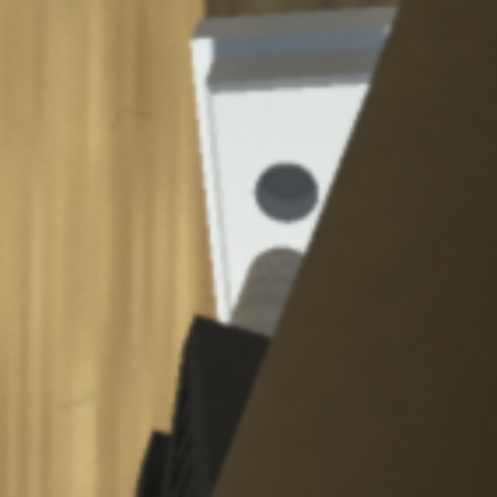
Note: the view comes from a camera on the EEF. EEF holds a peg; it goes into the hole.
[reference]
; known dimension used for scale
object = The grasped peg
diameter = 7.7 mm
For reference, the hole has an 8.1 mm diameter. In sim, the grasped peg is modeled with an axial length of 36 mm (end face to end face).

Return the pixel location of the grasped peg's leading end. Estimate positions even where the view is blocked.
(284, 278)
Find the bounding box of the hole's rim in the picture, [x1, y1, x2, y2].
[254, 162, 319, 223]
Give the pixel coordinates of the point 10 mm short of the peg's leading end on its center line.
(271, 320)
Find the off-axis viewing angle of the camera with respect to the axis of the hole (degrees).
20°
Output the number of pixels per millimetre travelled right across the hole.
8.0
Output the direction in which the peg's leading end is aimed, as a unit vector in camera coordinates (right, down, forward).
[0.13, -0.41, 0.90]
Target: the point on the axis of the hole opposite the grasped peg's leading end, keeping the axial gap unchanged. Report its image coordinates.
(274, 309)
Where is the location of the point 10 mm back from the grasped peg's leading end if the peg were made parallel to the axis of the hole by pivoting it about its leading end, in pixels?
(280, 318)
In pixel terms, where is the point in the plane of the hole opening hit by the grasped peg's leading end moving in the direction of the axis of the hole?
(295, 166)
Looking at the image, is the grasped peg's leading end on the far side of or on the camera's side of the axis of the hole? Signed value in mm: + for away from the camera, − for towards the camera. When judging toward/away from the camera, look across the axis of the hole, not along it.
-4
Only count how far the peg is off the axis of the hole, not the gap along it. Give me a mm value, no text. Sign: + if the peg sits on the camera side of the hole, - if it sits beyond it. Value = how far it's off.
4
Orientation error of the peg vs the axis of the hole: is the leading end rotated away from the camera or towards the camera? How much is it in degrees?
Towards, 2°
